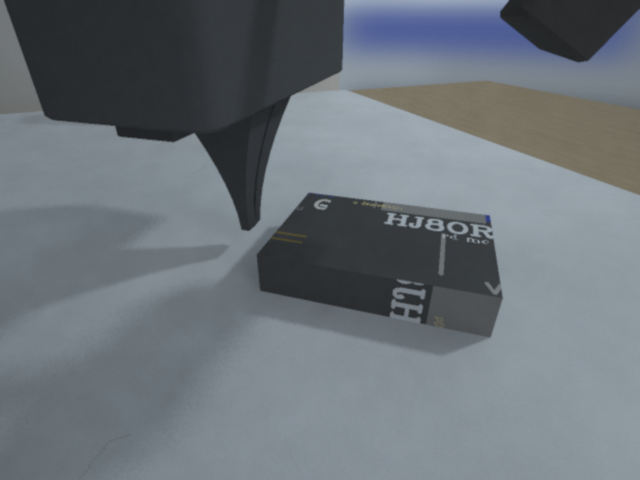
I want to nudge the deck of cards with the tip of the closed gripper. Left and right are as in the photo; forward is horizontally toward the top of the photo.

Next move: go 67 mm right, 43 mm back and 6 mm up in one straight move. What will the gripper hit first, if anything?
The deck of cards
